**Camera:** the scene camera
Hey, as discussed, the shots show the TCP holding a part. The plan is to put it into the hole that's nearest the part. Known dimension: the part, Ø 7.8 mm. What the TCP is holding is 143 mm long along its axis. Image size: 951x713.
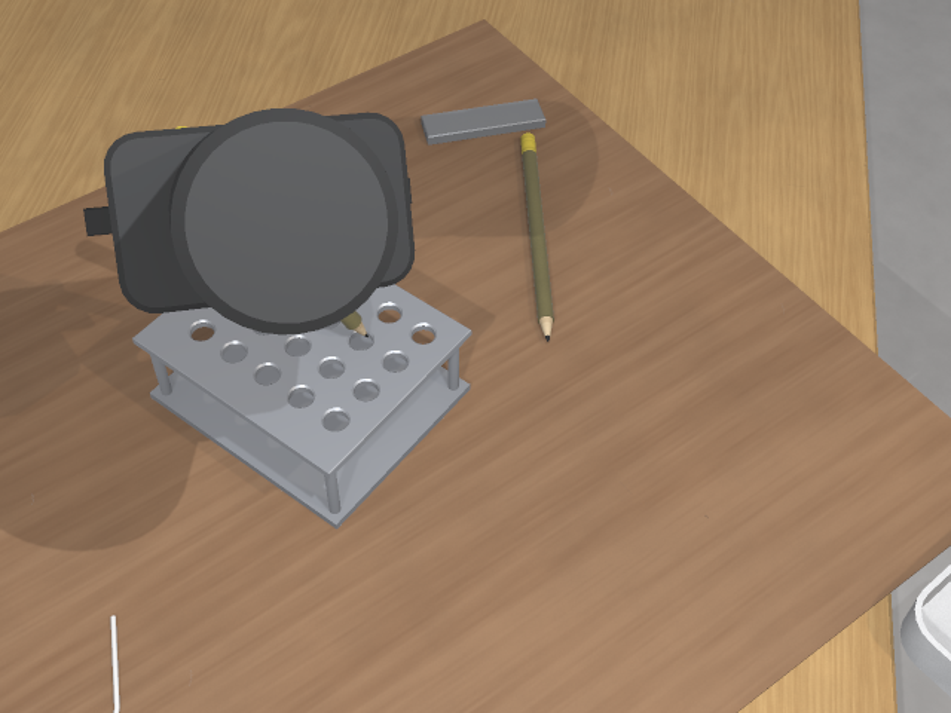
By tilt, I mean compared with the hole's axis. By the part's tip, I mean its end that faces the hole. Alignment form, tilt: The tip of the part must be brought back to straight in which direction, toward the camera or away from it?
The tip must be brought back 4.1° toward the camera.
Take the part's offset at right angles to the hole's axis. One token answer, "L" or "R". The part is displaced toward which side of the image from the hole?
R
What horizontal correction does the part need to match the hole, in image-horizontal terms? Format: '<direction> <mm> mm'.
left 3 mm
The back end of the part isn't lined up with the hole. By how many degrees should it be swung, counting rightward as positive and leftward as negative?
+24.3°
